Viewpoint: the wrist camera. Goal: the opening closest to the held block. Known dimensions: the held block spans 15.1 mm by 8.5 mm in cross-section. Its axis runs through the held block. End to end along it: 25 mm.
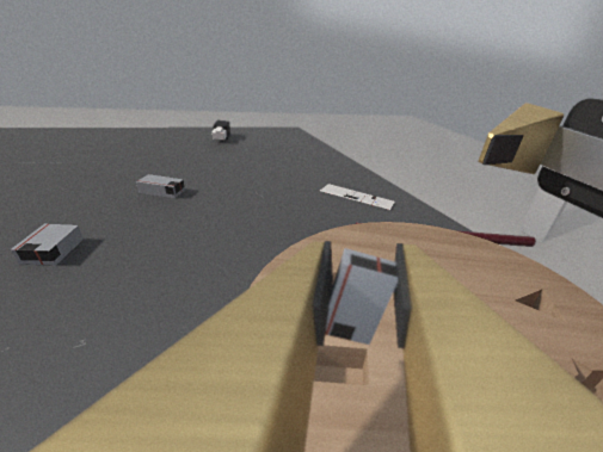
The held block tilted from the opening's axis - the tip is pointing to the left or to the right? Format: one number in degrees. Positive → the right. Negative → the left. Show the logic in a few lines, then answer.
Tip at (345,330)
20 mm back along its center line: (365,277)
If it were straight, that would be at (354,278)
The difference has a component of 10.9 px to the right
At about 3.67 px/mm, that's 10.9 / 3.67 = 3.0 mm
Its upper end leans asin(3.0 / 20) = 9° that way, so its tip points to the left
Answer: -9
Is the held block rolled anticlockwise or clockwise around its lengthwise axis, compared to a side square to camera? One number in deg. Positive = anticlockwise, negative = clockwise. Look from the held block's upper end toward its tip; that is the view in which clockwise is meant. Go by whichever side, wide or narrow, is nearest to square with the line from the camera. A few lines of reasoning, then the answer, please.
Across its tip, its midline runs from (321,324) to (369,335)
Square to the camera, that would run from (322,321) to (368,338)
So it's rolled about 12° anticlockwise
Answer: 12
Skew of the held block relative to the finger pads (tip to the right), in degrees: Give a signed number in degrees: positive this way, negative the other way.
-16
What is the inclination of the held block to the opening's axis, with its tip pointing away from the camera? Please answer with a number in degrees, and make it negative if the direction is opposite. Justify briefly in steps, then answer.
If it were straight, the held block would be seen about 44° from end-on
It's seen about 49° from end-on
Its upper end leans 49 - 44 = 5° further from the camera, so its tip points nearer to the camera
Answer: -5
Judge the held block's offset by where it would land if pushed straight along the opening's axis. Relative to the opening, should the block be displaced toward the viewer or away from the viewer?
Away from the viewer
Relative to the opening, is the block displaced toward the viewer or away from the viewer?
Toward the viewer
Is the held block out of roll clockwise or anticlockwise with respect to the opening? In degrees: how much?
Clockwise, 2°
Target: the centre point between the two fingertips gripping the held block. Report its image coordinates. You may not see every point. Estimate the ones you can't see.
(363,262)
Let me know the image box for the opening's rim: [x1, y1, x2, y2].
[302, 343, 368, 385]
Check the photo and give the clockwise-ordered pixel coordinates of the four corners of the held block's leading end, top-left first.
(322,315), (368,326), (369,345), (319,334)
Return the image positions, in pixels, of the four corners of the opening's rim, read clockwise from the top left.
(307,343), (367,348), (368,385), (302,380)
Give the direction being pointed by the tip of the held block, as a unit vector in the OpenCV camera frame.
[-0.30, 0.82, 0.49]
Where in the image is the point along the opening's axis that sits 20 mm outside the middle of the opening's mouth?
(343,323)
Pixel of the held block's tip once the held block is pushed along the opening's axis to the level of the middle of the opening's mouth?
(338,373)
